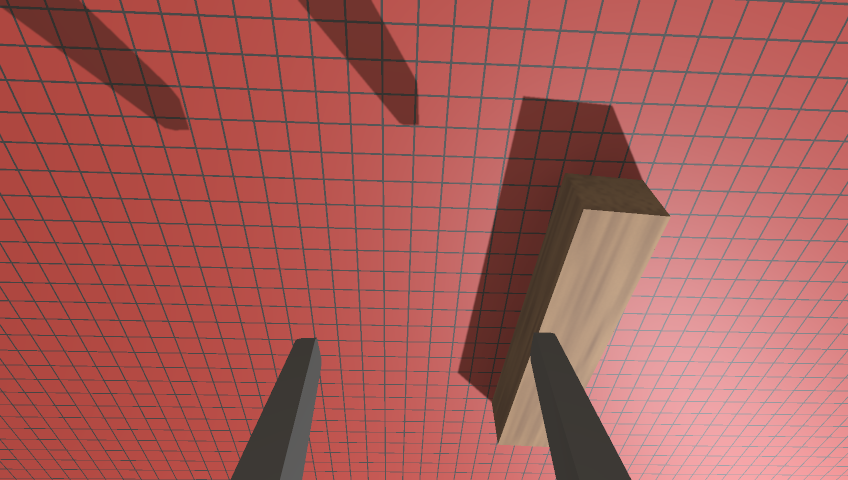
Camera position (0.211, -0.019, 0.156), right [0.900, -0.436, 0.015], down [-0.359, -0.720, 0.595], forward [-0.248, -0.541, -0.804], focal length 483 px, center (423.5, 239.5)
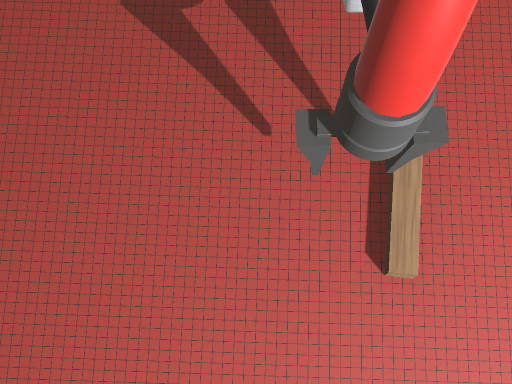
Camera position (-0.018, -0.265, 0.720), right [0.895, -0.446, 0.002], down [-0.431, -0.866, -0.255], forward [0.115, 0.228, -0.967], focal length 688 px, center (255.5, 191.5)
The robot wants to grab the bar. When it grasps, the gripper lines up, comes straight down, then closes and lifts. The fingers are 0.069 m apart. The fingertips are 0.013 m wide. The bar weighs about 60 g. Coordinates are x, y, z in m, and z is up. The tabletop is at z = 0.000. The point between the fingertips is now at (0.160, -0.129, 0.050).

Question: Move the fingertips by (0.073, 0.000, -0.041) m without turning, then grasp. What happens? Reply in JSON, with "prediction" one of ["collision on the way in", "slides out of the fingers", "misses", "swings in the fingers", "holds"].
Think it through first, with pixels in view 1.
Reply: Open fingertips: (510, 198) and (704, 193)
Their height above the table: 0.010 m
Way in: clear.
The fingers overlap it by 0.015 m from their tips.
Width at the pads: 0.030 m
Once gripped, the pads press on it head-on.
Weight: about 60 g
Center of mass: (559, 331), 0.067 m horizontally from the middle of where it's gripped
The pads can hold that.
Answer: {"prediction": "holds"}

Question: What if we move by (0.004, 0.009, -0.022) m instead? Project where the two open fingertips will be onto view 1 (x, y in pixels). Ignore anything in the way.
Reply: (324, 280) and (522, 275)

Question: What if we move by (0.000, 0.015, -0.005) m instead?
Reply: (296, 308) and (514, 303)

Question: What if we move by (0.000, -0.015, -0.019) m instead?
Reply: (349, 331) and (534, 327)

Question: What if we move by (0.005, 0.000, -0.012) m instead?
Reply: (338, 316) and (539, 311)

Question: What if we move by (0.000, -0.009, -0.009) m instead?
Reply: (338, 344) and (535, 339)

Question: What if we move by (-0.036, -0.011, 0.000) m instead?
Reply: (250, 396) and (444, 392)

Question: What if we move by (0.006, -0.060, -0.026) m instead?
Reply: (417, 380) and (578, 376)

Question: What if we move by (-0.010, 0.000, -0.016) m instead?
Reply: (303, 321) and (497, 317)
